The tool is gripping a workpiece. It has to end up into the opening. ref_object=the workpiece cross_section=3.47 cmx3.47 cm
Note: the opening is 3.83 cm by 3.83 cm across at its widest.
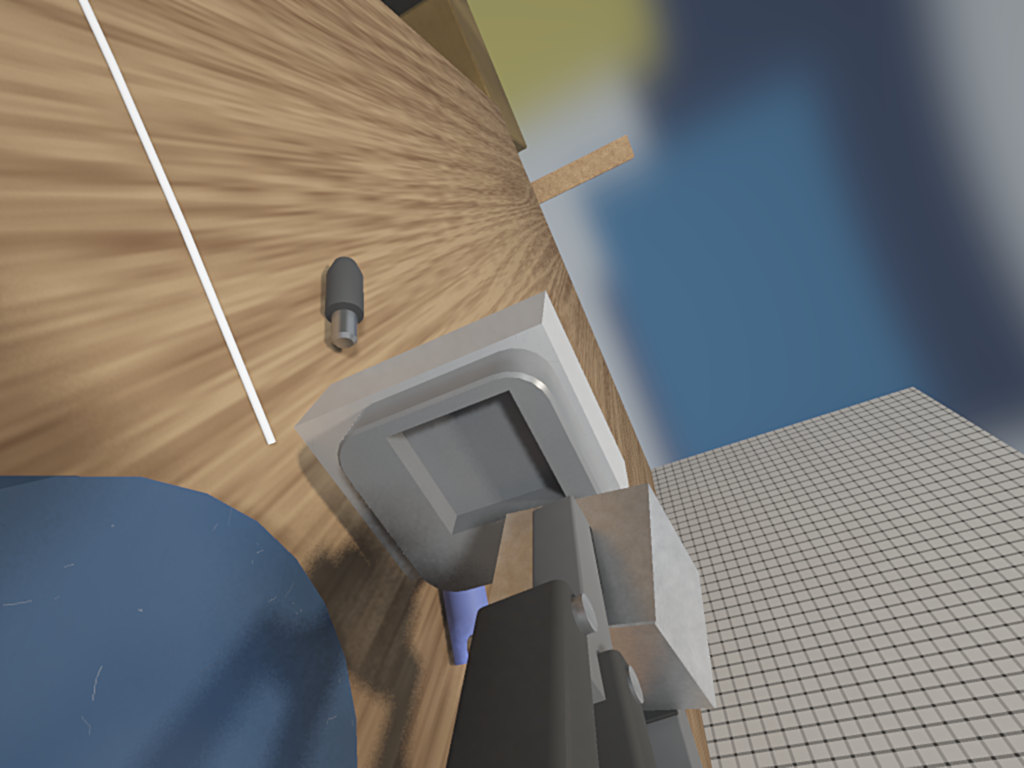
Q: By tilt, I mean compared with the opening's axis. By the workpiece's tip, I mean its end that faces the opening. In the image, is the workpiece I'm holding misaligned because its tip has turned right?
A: Yes
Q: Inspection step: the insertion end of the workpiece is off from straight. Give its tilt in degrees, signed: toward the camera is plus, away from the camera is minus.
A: 11.8°
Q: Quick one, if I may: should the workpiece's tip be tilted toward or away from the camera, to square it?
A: Away
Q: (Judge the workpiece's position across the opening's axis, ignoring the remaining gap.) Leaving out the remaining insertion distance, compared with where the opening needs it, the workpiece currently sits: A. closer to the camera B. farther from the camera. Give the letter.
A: B
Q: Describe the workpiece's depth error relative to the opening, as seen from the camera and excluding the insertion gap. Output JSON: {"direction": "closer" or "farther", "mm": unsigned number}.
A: {"direction": "farther", "mm": 1.7}
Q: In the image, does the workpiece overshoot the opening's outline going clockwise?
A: No.
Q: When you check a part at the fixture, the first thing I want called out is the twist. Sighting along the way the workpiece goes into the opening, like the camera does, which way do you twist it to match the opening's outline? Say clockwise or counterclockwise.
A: clockwise
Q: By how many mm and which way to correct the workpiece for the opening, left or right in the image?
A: 33.9 mm left
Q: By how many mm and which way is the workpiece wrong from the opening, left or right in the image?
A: 33.9 mm right
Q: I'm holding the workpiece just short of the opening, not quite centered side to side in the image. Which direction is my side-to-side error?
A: Rightward.
